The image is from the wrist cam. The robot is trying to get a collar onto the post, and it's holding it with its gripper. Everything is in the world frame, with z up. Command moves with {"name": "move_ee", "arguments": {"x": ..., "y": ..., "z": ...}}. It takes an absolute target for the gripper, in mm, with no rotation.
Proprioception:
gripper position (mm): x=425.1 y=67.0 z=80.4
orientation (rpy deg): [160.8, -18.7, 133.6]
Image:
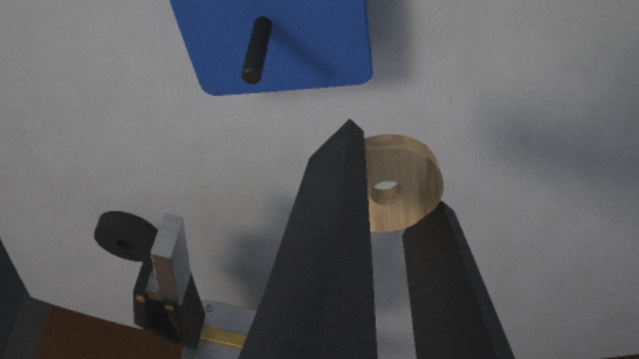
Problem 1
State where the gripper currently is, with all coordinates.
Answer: x=425.1 y=67.0 z=80.4
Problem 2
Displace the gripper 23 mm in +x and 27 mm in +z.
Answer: {"name": "move_ee", "arguments": {"x": 448.1, "y": 67.0, "z": 107.4}}
